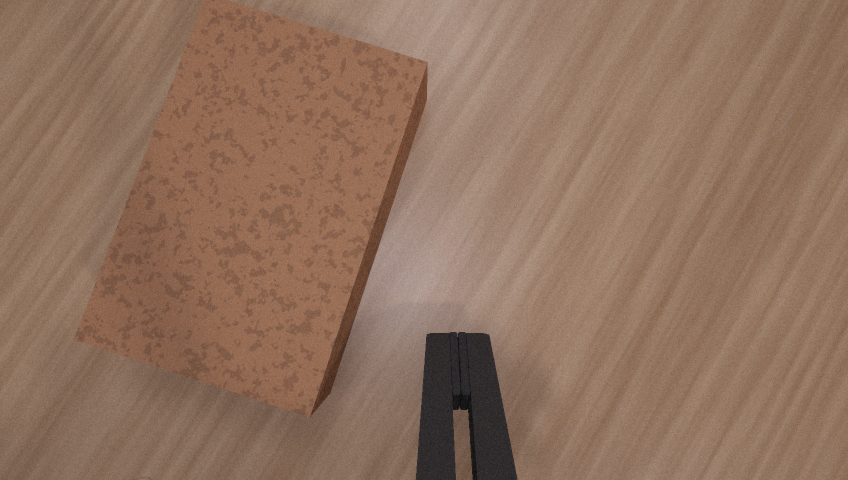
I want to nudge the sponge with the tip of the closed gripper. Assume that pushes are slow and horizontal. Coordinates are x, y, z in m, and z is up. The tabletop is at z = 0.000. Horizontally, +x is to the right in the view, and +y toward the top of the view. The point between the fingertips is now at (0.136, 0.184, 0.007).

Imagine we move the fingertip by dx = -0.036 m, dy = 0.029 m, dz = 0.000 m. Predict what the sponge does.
It slides along with almost no turn.

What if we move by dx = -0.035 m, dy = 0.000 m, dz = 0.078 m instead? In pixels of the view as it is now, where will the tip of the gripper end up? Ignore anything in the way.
(220, 412)

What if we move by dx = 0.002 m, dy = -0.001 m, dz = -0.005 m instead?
(460, 340)

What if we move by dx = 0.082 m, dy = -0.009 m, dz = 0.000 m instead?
(745, 371)

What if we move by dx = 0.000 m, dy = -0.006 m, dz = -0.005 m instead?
(455, 360)

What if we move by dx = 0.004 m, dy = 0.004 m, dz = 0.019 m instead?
(477, 330)

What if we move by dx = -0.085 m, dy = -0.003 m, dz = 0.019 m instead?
(115, 360)
